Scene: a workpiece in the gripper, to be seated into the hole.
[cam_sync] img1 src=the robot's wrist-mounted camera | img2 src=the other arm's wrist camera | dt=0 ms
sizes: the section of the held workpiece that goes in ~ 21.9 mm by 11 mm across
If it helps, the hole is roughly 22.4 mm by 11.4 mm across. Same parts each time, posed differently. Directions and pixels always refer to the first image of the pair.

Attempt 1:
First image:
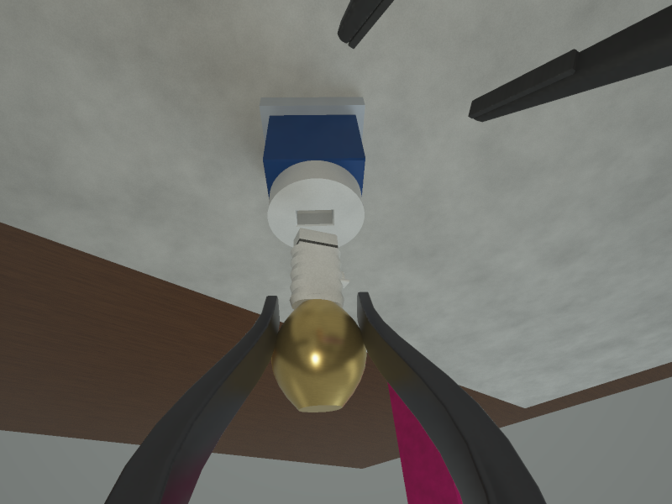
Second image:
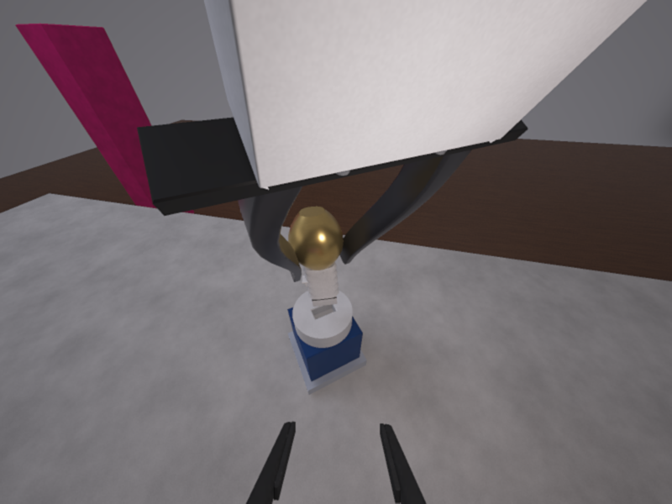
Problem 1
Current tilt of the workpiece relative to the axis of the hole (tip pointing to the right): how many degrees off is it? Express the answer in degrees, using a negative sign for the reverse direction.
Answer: 0.0
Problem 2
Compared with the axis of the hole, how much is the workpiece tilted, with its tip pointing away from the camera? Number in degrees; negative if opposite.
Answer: -9.7
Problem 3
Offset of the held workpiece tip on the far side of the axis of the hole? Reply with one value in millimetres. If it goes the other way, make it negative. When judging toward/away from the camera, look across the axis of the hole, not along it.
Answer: -5.2
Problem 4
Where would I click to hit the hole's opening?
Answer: (314, 218)

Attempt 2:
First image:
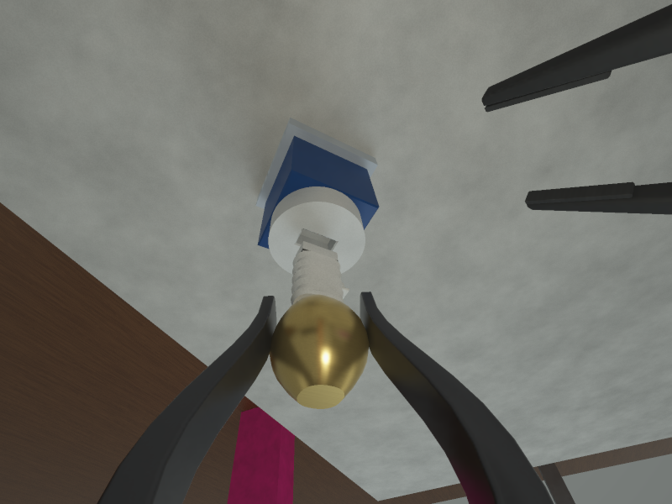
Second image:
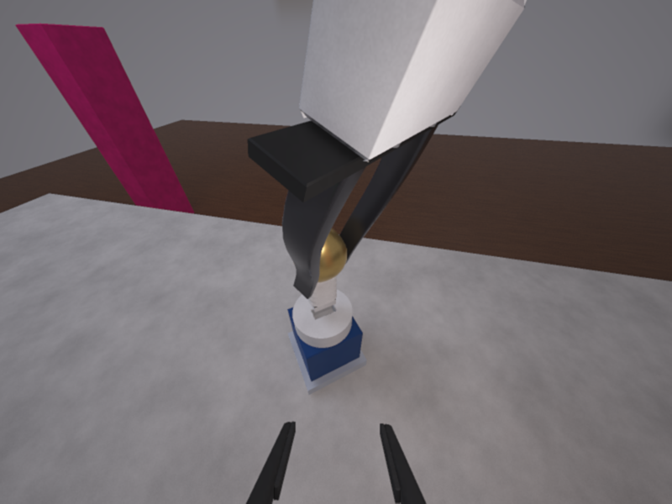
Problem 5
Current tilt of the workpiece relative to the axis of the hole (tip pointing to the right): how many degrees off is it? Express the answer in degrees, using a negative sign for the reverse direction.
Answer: +0.2
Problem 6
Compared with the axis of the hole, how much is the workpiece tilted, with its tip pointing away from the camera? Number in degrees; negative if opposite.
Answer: -0.3
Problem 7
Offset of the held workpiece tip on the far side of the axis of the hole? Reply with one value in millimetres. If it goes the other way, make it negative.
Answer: +0.1
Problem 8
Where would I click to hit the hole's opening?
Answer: (316, 242)

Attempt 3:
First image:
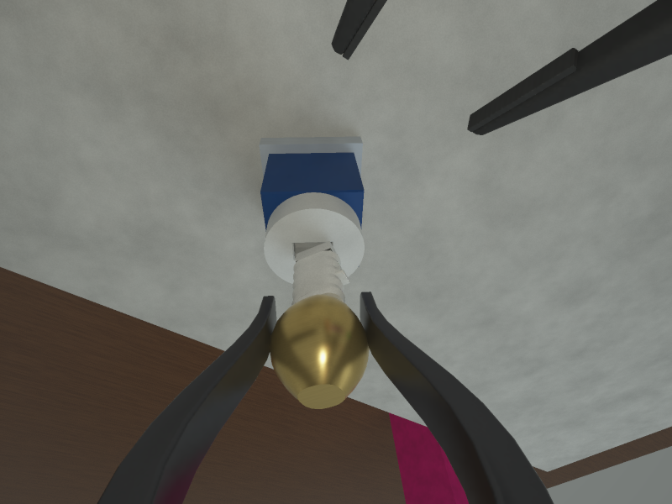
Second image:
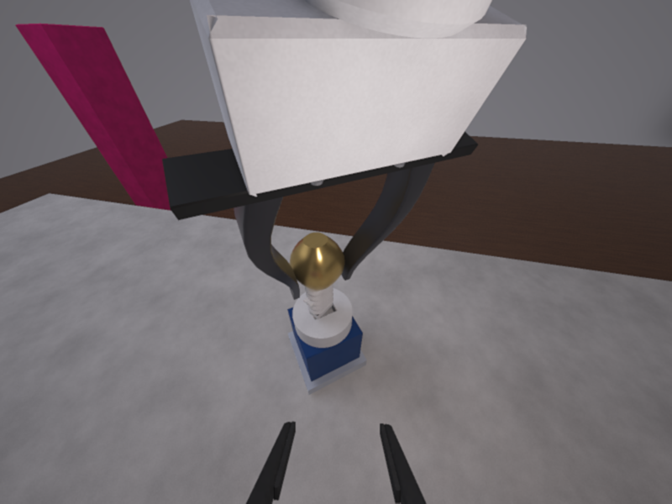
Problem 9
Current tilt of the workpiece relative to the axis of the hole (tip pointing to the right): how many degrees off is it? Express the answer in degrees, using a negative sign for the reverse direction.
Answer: +0.1
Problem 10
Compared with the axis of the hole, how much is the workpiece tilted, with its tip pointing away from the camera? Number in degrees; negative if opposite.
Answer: 0.0
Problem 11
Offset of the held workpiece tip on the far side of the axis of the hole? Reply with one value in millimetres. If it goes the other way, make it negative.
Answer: +0.5
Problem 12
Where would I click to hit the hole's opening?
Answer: (313, 251)

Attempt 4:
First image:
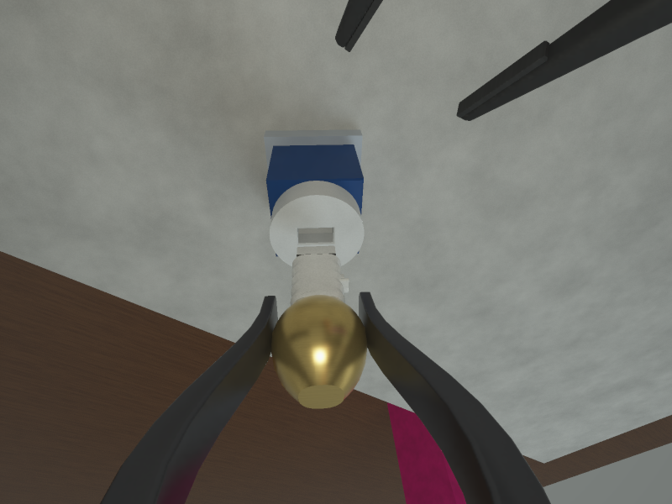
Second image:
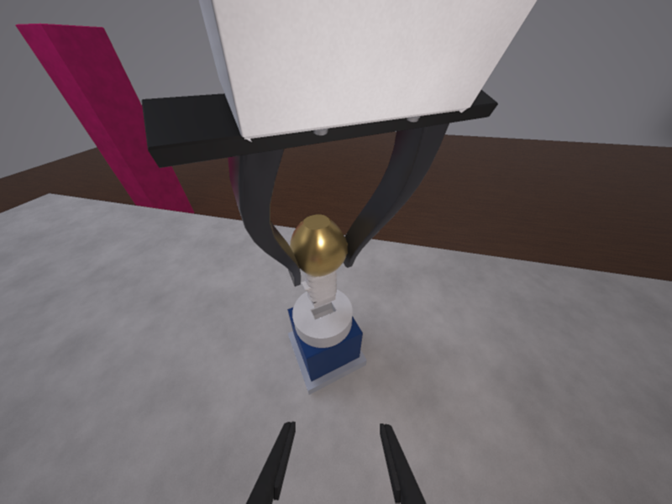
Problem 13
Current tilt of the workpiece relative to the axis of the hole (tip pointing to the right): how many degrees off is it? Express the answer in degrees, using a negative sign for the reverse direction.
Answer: -0.1
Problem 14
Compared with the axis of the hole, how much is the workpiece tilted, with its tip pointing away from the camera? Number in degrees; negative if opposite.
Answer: -0.1
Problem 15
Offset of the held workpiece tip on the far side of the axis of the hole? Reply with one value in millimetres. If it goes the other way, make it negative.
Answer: +0.2
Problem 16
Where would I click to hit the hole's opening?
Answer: (315, 236)
